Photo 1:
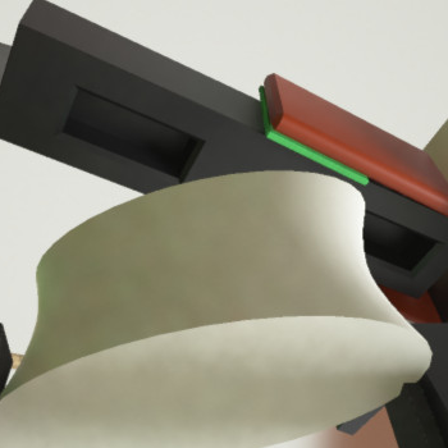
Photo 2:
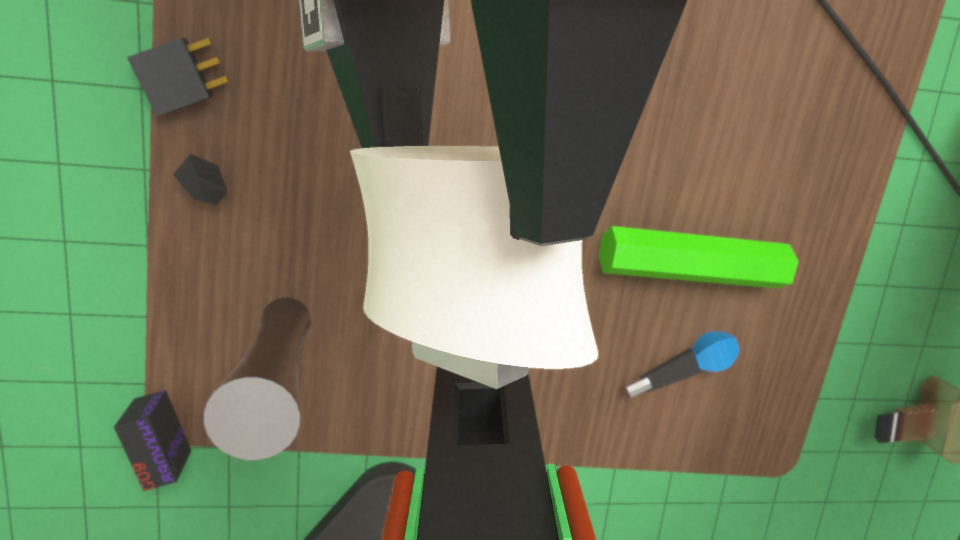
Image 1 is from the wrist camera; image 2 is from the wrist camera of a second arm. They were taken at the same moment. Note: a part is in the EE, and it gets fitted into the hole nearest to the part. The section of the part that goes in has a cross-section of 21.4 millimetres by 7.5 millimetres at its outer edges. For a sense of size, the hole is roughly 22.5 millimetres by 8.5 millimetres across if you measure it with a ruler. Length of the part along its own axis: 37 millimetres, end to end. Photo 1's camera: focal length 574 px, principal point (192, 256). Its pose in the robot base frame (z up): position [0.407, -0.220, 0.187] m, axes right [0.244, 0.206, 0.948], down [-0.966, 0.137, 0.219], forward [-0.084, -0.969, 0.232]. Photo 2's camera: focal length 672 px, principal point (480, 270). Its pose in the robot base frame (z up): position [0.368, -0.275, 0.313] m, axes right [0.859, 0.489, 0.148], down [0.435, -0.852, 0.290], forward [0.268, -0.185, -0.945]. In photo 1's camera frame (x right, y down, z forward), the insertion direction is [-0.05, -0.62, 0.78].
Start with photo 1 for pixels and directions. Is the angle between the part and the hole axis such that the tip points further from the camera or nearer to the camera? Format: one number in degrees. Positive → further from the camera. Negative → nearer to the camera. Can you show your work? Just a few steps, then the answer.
If it were straight, the part would be seen about 35° from end-on
It's seen about 34° from end-on
Its back end leans 35 - 34 = 1° nearer to the camera, so its tip points further from the camera
Answer: 1

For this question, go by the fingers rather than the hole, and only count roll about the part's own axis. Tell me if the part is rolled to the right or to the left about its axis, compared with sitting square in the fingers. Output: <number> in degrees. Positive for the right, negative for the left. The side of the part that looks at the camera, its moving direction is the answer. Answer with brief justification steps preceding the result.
Across its tip, its midline runs from (134, 235) to (253, 203)
Square in the fingers, that would run from (130, 219) to (255, 219)
So it's rolled about 18° to the left
Answer: -18

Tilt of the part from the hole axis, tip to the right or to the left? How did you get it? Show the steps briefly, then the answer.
Tip at (192, 219)
30 mm back along its center line: (193, 358)
If it were straight, that would be at (204, 360)
The difference has a component of 11.9 px to the left
At about 8.24 px/mm, that's 11.9 / 8.24 = 1.4 mm
Its back end leans asin(1.4 / 30) = 3° that way, so its tip points to the right
Answer: Right

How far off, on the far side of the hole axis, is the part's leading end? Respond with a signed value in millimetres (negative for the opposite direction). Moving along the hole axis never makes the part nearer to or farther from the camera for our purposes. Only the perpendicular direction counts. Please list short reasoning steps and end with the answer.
Photo 1: tip at (192, 219), hole at (130, 139)
Photo 2: tip at (468, 366), hole at (480, 410)
Let g be the gap along the axis, d the offset away from photo 1's camera, and s the offset to the right in photo 1
s ≈ 10.4 mm
In photo 1 it looks 11.8 mm out along the axis: 0.45 g + 0.89 d - 0.1 s = 11.8
In photo 2 it looks 7.6 mm out along the axis: 0.87 g - 0.2 d - 0.44 s = 7.6
Solving: g = 15.5 mm, d = 6.6 mm
Answer: 6.6

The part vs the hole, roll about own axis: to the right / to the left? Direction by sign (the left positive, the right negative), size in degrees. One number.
44

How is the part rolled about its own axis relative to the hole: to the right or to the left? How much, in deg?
Left, 44°
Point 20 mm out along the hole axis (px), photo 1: (125, 201)
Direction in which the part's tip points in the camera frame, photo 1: [0.00, -0.61, 0.79]
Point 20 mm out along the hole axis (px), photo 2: (476, 315)
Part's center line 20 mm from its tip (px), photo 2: (463, 253)
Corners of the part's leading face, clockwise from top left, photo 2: (415, 357), (445, 347), (526, 375), (496, 389)
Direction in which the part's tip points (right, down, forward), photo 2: [0.04, 0.97, 0.25]
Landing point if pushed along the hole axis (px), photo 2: (471, 444)
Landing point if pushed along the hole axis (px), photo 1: (188, 171)
